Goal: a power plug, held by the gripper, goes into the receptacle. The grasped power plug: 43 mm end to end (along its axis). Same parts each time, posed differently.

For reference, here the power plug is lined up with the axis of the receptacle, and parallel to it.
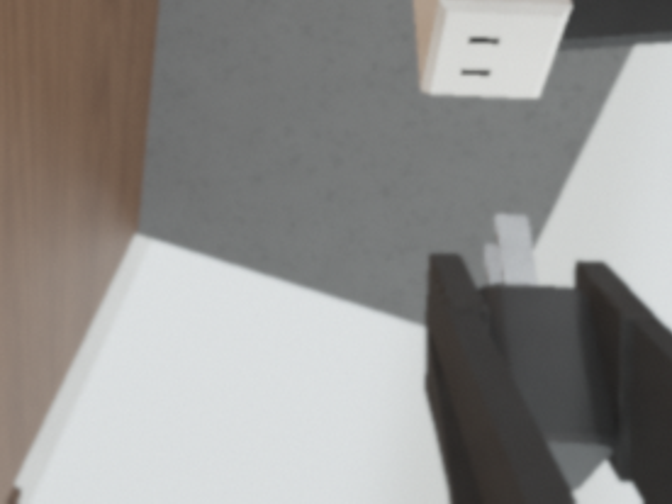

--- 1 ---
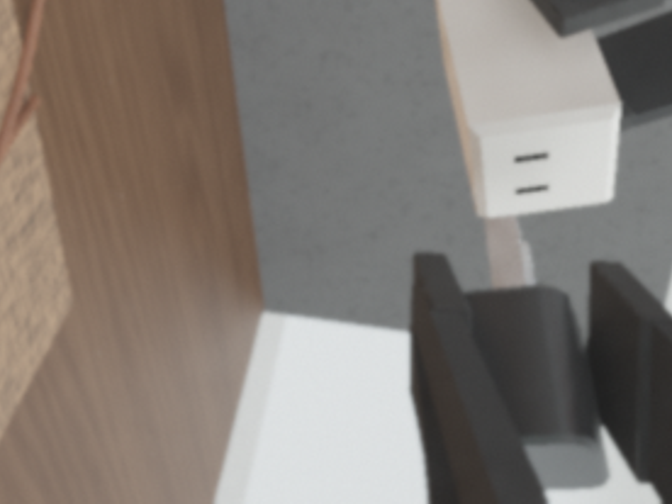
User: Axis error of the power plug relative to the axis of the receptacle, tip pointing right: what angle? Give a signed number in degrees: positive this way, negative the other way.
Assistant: 5
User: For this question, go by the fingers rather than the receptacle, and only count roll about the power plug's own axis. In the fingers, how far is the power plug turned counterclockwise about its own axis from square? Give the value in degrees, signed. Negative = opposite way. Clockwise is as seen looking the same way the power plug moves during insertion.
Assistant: 22
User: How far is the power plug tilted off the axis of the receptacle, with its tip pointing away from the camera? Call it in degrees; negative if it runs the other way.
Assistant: -2
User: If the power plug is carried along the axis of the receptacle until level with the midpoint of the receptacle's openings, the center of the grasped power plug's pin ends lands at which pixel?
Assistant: x=494, y=181

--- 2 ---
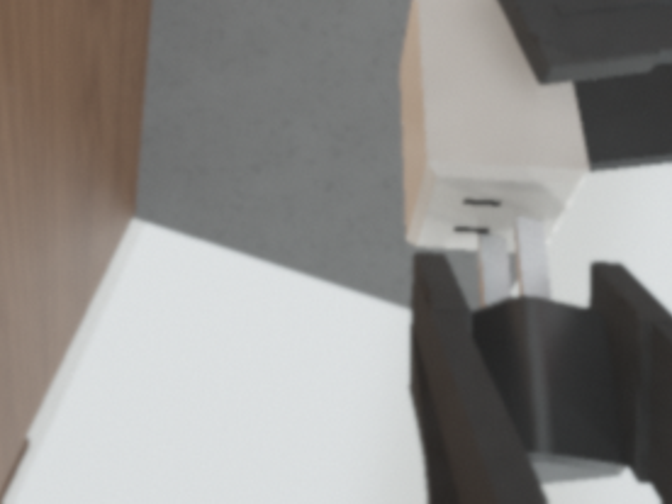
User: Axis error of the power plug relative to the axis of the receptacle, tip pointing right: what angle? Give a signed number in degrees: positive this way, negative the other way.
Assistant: 2
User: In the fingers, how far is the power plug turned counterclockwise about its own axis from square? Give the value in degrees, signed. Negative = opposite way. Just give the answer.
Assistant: -23
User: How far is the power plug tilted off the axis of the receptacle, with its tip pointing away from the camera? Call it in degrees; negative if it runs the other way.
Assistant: -5
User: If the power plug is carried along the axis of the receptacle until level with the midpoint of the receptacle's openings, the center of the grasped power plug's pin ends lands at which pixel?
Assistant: x=508, y=223

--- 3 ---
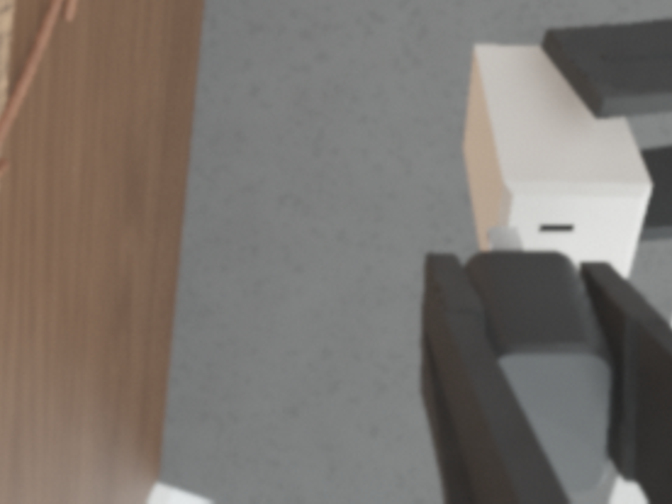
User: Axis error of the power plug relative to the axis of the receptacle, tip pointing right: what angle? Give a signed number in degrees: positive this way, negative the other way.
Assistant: -3
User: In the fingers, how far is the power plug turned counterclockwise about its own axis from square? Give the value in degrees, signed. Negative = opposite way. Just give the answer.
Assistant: 5
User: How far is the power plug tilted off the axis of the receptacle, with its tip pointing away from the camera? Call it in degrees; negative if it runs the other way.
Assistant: 13
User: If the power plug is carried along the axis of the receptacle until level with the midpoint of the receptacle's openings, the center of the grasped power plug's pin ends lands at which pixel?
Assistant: x=497, y=236

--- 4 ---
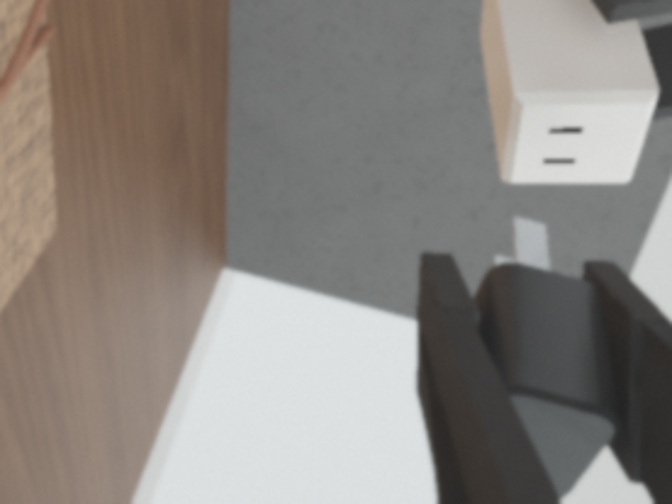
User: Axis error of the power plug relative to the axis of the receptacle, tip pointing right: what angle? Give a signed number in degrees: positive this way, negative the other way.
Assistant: 4
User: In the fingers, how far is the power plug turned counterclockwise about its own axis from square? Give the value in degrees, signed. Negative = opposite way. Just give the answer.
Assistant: -9
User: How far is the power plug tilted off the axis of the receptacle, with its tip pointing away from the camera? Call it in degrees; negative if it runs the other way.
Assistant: 13
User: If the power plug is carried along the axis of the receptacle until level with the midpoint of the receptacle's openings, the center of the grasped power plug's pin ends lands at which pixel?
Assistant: x=504, y=145

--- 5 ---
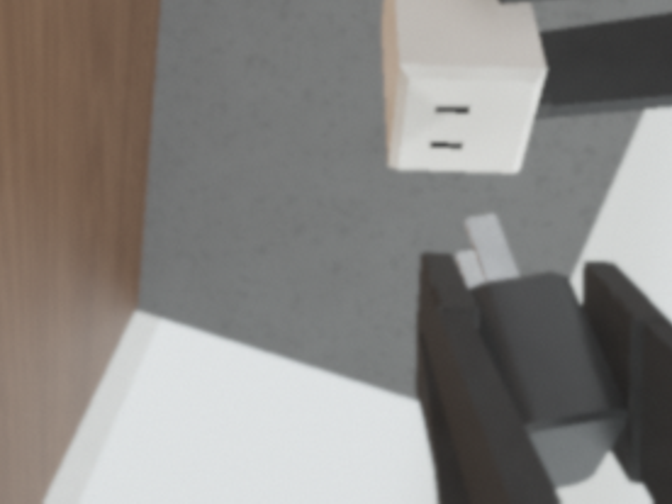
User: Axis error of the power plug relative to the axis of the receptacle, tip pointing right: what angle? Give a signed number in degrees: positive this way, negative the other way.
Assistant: -12
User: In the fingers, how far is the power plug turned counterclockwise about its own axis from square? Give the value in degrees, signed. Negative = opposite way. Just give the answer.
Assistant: 0
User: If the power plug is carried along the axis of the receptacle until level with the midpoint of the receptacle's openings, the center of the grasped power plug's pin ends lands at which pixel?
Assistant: x=463, y=149

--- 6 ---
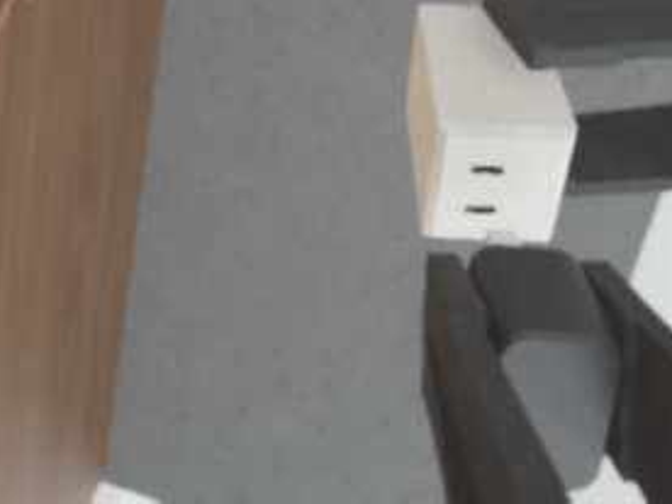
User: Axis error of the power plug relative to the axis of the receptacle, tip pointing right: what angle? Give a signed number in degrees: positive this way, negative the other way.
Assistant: -5
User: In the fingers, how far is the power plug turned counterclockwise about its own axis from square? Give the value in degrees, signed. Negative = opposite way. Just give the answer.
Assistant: -3
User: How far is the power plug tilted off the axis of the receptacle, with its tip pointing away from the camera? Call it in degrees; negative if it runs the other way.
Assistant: 15
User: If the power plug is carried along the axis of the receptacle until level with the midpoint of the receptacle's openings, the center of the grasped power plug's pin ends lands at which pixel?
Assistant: x=482, y=196

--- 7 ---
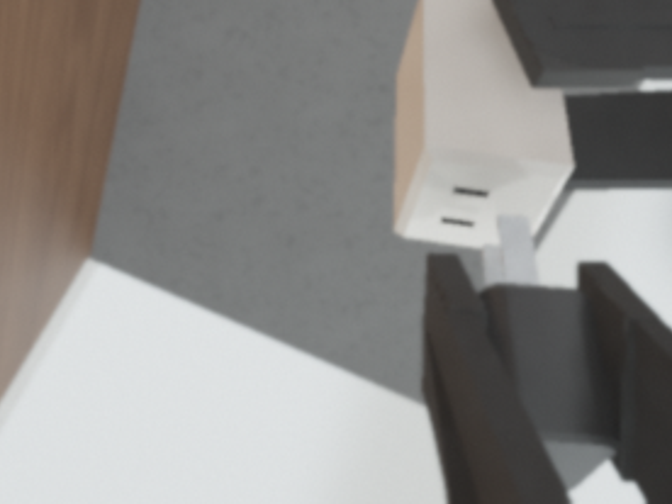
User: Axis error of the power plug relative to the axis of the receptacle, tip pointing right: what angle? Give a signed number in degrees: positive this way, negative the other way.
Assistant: -3
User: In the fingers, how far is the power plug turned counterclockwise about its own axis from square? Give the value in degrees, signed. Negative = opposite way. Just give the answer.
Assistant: -4
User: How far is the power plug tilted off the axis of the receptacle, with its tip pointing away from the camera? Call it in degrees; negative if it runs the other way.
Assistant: -2
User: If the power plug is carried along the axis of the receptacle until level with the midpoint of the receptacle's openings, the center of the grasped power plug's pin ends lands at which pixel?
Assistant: x=501, y=200
